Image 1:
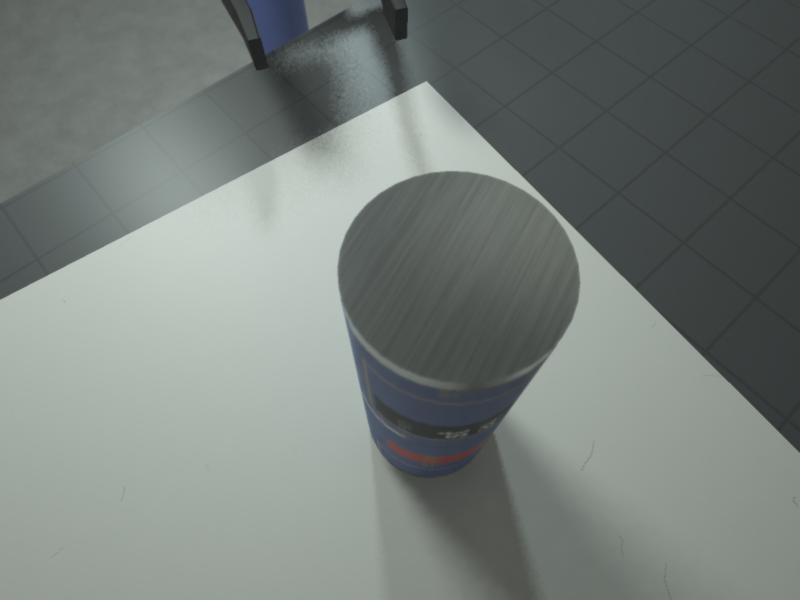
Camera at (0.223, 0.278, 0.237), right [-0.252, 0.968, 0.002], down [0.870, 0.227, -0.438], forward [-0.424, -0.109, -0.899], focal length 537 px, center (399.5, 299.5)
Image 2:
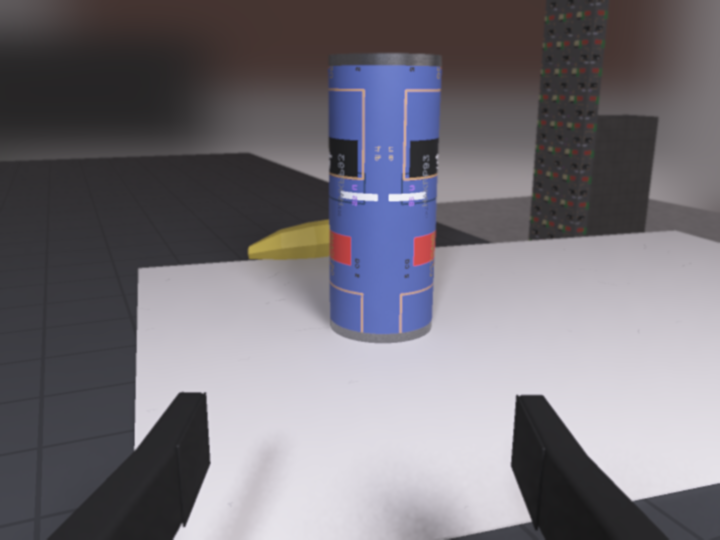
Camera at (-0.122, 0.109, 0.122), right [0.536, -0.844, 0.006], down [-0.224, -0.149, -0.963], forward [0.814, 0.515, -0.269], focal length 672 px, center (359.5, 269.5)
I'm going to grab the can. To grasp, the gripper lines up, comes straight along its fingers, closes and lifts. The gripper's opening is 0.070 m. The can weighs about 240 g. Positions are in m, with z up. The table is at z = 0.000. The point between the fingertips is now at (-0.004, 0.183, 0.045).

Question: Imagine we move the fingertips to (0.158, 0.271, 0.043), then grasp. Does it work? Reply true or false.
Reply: true

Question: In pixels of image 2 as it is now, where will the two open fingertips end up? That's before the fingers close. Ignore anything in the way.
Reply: (313, 247) and (455, 248)

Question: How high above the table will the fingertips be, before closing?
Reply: 0.043 m
